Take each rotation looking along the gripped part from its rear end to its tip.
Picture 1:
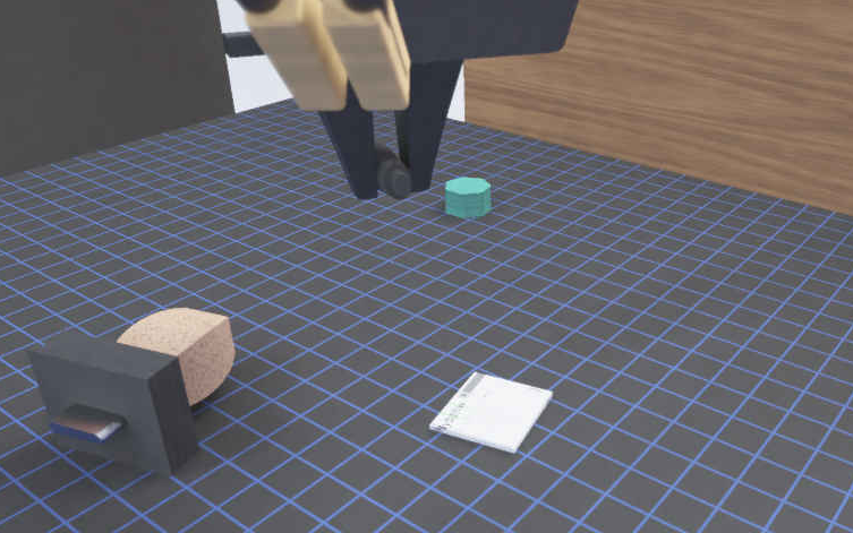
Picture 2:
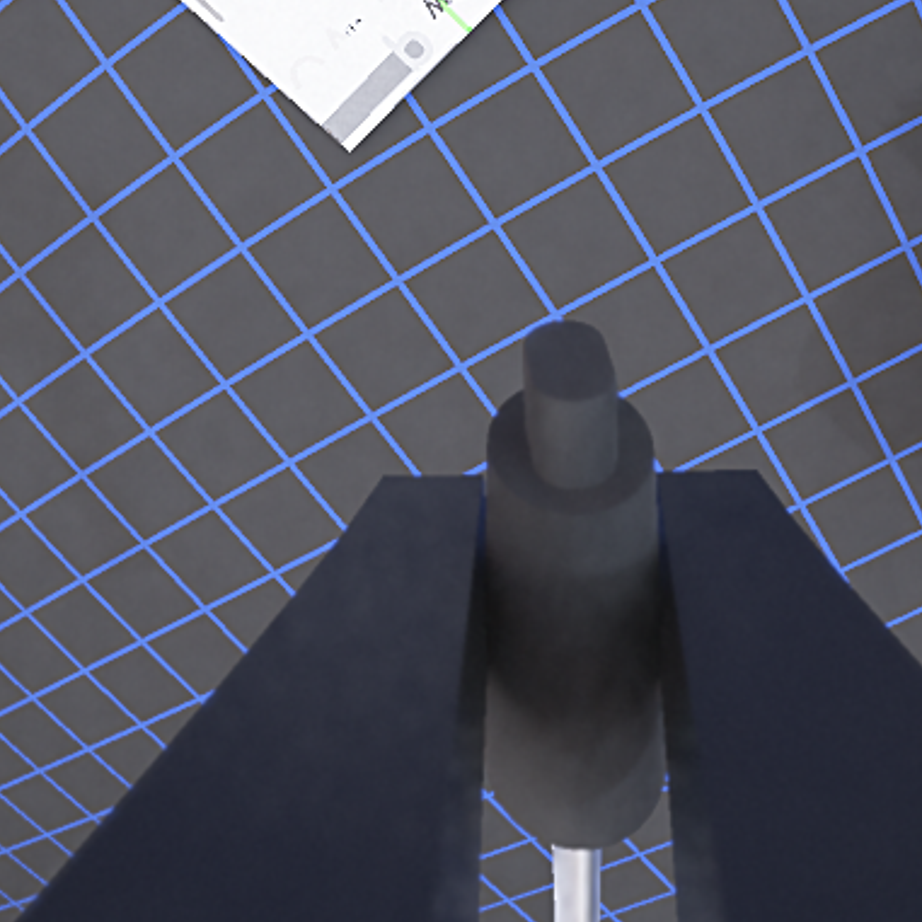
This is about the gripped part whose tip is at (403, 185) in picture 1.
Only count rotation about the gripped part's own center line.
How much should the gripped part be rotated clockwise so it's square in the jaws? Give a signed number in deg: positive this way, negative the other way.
-8

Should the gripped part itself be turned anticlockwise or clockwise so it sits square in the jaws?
anticlockwise
